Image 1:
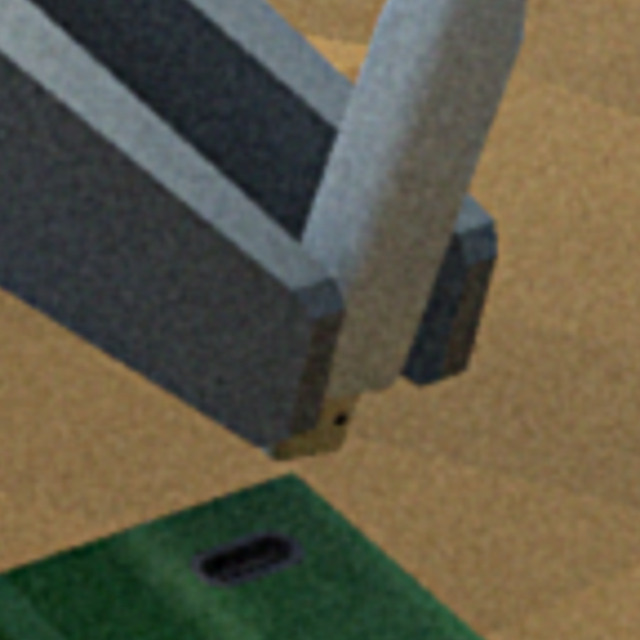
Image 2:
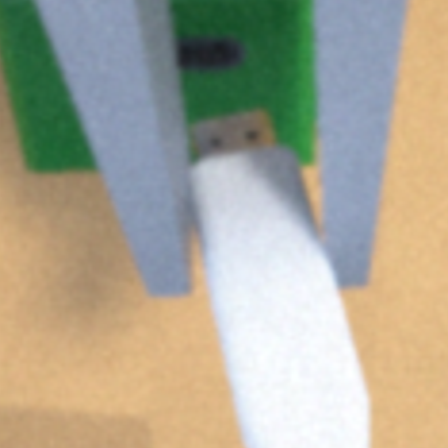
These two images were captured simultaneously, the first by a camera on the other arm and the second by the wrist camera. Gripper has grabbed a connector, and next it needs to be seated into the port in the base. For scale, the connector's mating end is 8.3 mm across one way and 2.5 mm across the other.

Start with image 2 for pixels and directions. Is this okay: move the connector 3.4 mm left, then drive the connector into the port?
Not yet. Swing the connector's rear end 11° left, pivoting on its tip. Roll it 2° clockwise, as seen from its rear end. Then make that move, and push it straight in.
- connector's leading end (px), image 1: (300,450)
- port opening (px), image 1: (247,558)
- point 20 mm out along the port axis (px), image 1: (292,354)
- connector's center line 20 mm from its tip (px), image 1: (380,227)
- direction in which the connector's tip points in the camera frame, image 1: [-0.30, 0.84, 0.46]
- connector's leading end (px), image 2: (228,123)
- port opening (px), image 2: (196,54)
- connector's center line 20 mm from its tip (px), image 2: (267,275)
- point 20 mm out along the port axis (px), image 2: (194,204)
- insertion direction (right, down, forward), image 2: [-0.02, -0.87, 0.48]
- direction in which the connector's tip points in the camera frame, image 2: [-0.21, -0.84, 0.50]
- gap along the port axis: 9.7 mm
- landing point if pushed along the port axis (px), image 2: (228,52)
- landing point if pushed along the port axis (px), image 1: (278,546)
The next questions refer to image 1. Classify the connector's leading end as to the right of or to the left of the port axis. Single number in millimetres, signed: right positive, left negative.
2.3
